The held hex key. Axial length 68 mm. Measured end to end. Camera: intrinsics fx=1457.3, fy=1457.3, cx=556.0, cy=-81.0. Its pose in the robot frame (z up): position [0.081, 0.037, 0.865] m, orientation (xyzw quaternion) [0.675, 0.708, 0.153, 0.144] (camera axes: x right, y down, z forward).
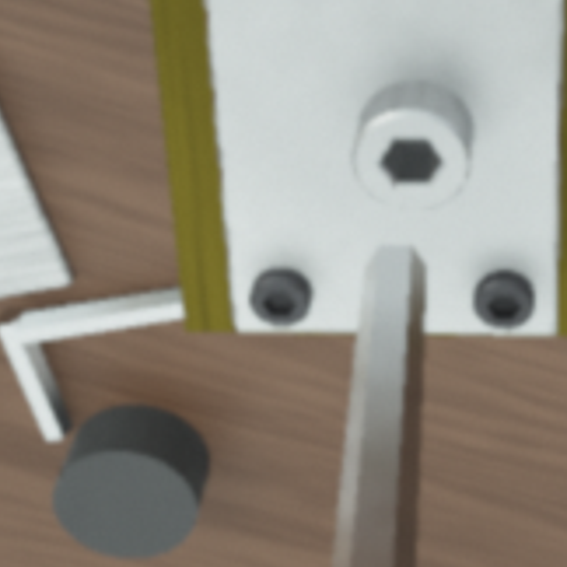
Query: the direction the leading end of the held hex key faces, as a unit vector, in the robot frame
[0.04, -0.05, -1.00]
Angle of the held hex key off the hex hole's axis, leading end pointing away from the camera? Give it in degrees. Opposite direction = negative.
3
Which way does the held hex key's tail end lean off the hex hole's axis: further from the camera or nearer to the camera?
Nearer
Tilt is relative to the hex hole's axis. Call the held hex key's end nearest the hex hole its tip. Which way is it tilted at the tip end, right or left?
left
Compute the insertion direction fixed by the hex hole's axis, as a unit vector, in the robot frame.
[0.00, 0.00, -1.00]
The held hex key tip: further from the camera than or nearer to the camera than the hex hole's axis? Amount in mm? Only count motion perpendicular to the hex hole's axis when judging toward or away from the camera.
1 mm further
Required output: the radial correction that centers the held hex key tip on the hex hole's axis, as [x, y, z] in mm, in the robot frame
[-0.6, 0.0, 0.0]
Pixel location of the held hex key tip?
(396, 265)
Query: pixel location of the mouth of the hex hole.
(411, 163)
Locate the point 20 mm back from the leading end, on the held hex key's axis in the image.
(384, 424)
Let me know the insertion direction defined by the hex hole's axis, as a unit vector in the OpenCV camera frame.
[0.00, -0.41, 0.91]
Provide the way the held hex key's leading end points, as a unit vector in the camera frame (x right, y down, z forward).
[-0.06, -0.37, 0.93]
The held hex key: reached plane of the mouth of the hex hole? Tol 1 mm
No
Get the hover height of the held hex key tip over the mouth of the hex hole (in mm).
15
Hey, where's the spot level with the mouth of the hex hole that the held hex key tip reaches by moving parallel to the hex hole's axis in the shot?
(411, 168)
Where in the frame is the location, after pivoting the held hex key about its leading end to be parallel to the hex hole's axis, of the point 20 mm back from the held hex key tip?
(370, 433)
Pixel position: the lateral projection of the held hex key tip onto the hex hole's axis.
(396, 260)
